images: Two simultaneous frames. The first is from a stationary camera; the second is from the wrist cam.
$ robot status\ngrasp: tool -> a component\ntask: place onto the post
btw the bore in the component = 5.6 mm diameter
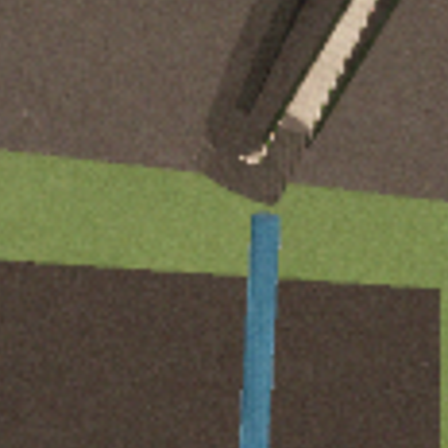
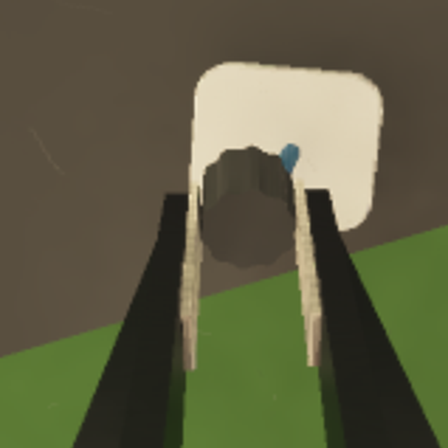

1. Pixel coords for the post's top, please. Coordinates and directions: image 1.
(266, 216)
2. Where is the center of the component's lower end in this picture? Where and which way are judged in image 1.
(235, 183)
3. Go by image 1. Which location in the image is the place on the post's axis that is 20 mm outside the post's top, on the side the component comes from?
(272, 106)
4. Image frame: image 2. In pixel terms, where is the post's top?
(261, 207)
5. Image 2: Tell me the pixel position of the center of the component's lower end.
(247, 184)
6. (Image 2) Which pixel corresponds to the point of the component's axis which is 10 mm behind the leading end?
(247, 215)
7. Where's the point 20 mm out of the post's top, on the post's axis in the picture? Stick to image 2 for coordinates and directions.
(245, 234)
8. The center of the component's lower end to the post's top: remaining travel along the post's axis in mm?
5.7 mm
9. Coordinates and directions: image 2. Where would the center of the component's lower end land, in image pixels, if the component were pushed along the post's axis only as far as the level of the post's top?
(251, 178)
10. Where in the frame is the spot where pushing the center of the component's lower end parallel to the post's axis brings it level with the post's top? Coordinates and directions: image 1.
(233, 214)
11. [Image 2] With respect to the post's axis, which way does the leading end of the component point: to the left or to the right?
Left
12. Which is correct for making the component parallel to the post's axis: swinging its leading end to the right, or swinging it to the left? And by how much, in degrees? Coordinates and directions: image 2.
Right, 9°
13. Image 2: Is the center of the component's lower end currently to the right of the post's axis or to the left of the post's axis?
Left
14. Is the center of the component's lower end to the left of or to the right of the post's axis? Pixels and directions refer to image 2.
Left
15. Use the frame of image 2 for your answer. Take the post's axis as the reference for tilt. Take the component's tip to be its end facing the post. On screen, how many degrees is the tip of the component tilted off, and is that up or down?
21°, up
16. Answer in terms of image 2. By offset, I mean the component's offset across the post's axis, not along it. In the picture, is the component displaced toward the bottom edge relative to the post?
No
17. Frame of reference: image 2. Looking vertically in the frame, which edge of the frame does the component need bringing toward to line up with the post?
The bottom edge
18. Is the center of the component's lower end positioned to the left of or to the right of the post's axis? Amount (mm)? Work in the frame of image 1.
Left, 5.9 mm
